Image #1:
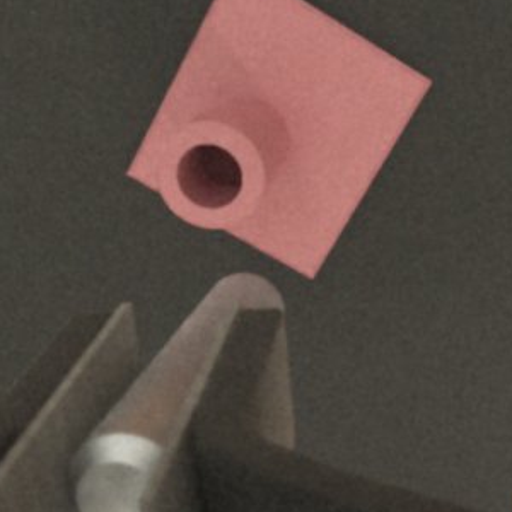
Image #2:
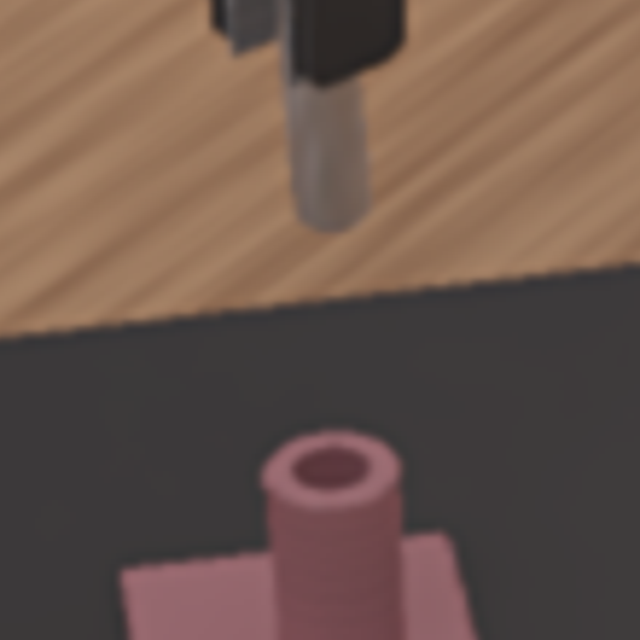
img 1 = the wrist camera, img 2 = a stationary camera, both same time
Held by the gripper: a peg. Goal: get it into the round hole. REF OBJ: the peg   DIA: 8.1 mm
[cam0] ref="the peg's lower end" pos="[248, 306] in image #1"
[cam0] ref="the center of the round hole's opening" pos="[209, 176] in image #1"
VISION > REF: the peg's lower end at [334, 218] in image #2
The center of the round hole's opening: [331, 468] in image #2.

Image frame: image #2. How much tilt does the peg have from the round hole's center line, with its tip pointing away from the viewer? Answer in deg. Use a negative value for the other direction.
2
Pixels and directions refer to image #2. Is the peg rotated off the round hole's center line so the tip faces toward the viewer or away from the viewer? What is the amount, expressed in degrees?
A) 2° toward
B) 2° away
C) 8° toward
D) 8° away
B
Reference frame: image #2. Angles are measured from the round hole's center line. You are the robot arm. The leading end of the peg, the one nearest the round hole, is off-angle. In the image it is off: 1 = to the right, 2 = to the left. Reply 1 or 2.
1
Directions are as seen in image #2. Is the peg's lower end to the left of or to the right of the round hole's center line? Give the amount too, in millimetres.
1.8 mm right
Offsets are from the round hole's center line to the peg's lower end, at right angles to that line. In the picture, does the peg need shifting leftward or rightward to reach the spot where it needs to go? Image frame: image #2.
It needs shifting leftward.
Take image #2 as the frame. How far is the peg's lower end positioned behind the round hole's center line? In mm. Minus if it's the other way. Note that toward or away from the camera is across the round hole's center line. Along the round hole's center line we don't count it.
12.1
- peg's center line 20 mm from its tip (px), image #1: [198, 381]
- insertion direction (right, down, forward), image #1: [0.01, -0.35, 0.94]
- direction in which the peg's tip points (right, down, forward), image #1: [0.02, -0.30, 0.95]
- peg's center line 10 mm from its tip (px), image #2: [326, 136]
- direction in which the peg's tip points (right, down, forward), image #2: [0.13, 0.76, 0.64]
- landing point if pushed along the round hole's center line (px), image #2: [345, 403]
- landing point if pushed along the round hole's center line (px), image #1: [281, 242]
